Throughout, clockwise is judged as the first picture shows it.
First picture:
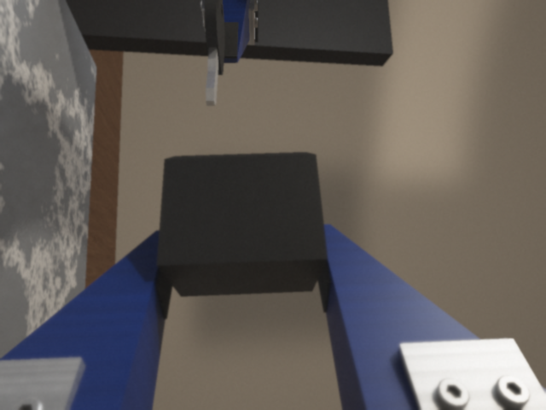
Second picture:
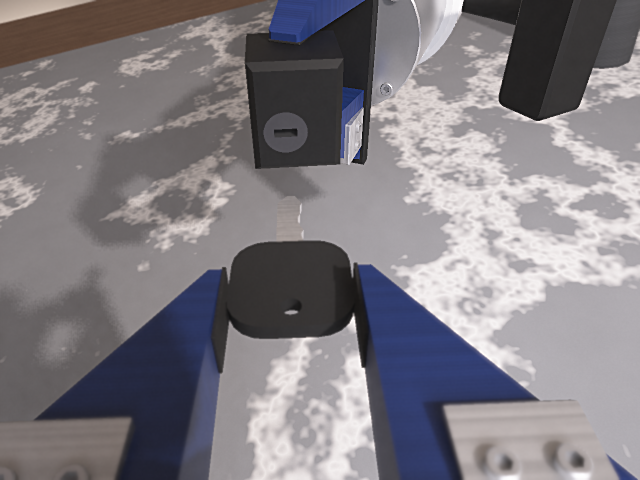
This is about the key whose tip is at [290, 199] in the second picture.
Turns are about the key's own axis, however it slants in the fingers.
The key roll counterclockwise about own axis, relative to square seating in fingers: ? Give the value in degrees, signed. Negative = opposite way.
0
